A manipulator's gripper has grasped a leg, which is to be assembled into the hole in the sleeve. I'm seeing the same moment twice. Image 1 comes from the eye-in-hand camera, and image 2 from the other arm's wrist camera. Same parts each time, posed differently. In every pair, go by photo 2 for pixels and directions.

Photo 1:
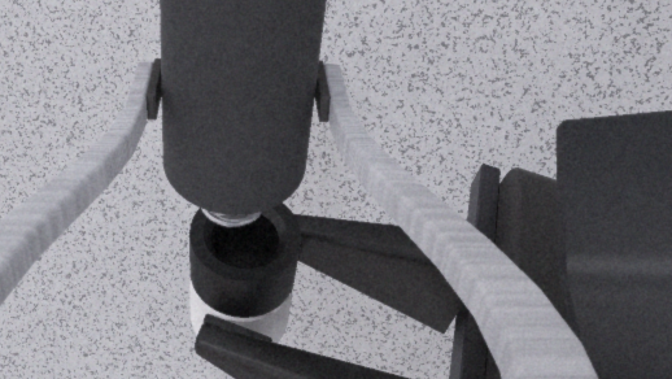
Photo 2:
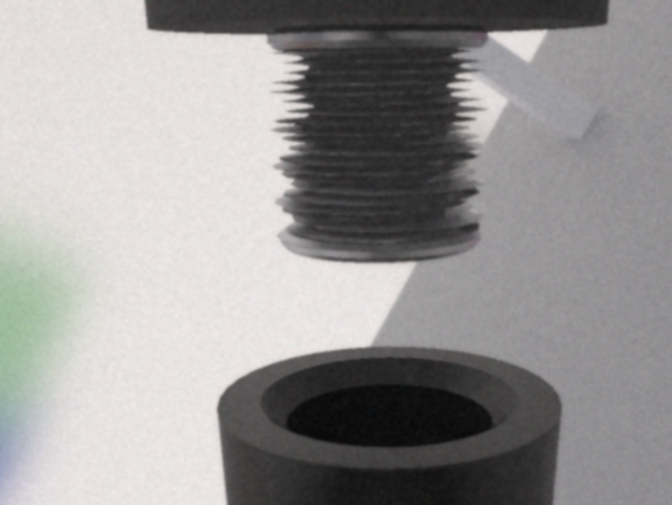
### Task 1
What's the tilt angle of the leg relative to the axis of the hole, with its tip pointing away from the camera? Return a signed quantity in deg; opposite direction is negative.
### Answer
0
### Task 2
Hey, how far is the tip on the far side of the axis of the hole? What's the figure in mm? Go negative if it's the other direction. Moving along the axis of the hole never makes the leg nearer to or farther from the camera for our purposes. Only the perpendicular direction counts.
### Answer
3
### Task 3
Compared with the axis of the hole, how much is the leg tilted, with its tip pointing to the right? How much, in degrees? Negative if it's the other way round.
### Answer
0
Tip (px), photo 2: (380, 243)

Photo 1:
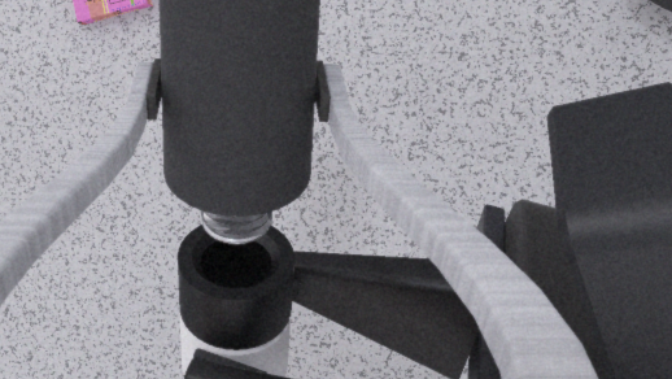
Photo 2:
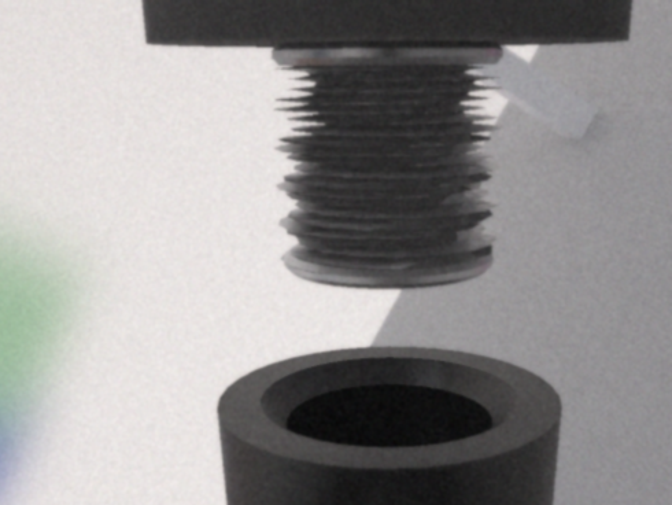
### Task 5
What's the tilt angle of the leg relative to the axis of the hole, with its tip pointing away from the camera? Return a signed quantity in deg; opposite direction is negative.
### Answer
0
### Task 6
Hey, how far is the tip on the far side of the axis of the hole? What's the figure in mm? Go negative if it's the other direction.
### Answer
0
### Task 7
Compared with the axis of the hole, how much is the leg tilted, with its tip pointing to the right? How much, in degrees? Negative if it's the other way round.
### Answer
0
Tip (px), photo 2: (388, 266)

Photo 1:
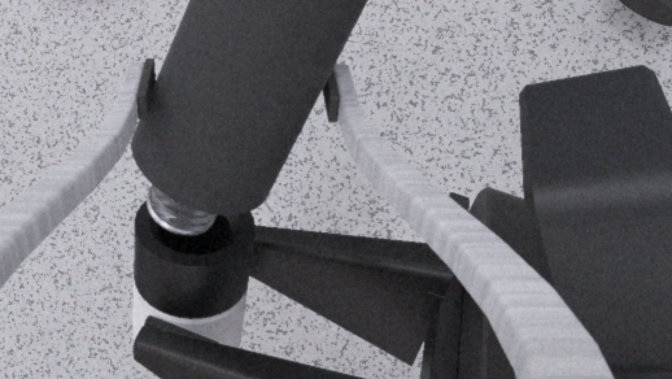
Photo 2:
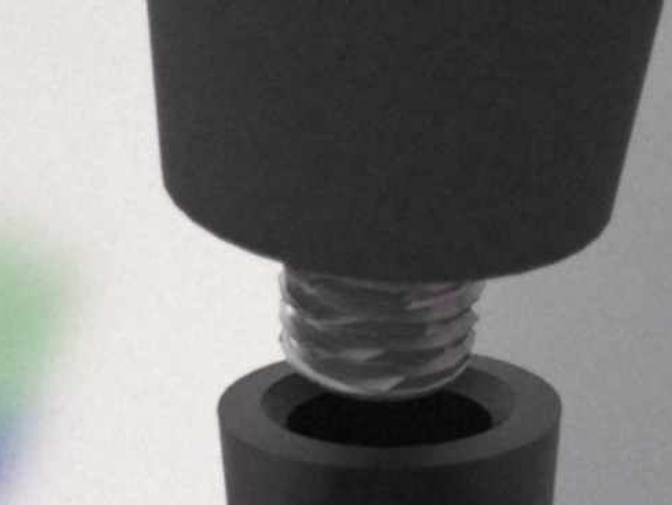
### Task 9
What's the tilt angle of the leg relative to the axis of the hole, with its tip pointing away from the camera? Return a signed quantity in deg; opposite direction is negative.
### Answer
16
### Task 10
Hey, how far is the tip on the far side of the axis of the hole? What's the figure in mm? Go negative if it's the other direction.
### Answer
4
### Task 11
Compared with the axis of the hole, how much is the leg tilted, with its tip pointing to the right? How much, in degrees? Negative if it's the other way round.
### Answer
-5
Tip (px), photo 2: (376, 347)

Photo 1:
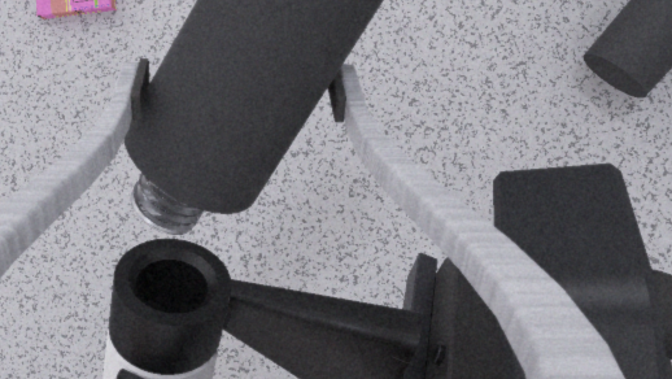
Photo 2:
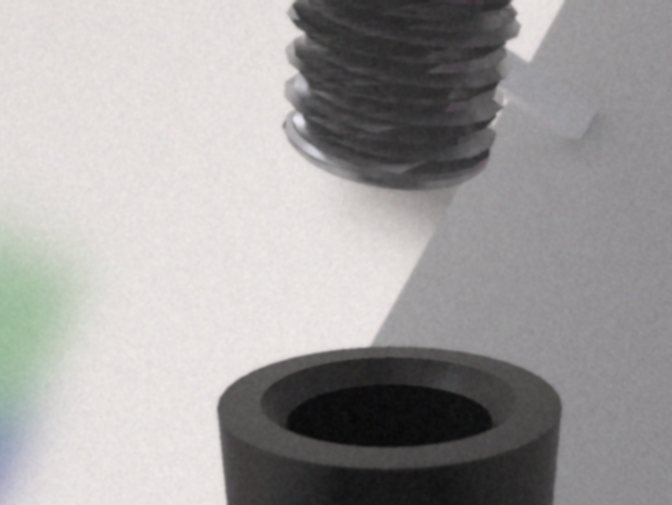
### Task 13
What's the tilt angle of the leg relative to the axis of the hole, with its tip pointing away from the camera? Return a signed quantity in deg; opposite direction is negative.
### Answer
18
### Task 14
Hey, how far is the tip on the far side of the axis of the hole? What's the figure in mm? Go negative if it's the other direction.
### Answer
5
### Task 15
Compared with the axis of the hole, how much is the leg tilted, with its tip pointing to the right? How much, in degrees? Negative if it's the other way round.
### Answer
-8
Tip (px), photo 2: (387, 146)

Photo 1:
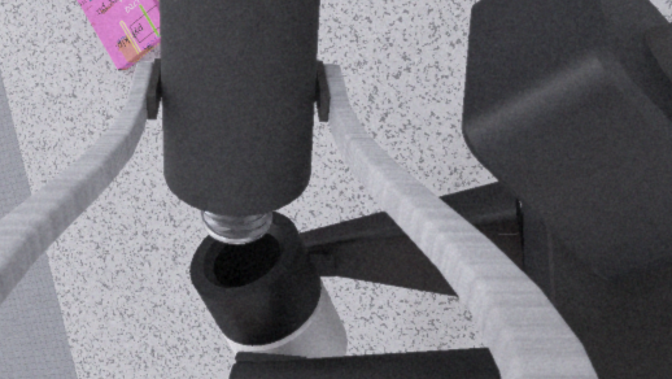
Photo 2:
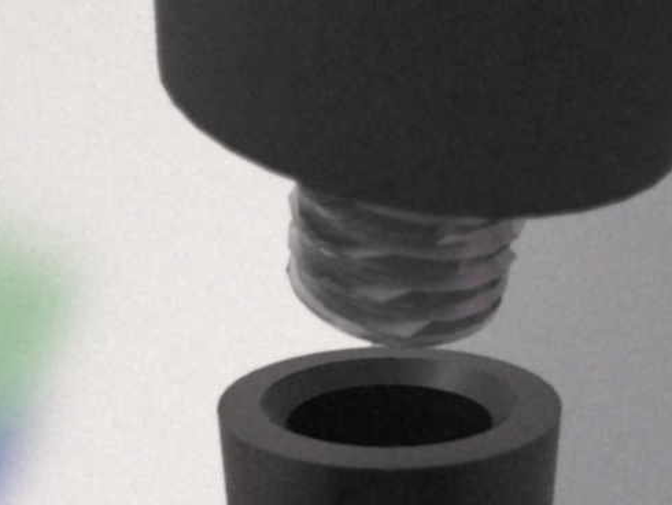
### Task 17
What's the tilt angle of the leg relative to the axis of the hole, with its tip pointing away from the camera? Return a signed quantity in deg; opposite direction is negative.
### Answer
22
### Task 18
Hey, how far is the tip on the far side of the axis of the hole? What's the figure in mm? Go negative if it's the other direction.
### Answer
-2
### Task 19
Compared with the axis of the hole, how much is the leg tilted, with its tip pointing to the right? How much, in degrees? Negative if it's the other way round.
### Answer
-7
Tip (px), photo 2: (395, 283)
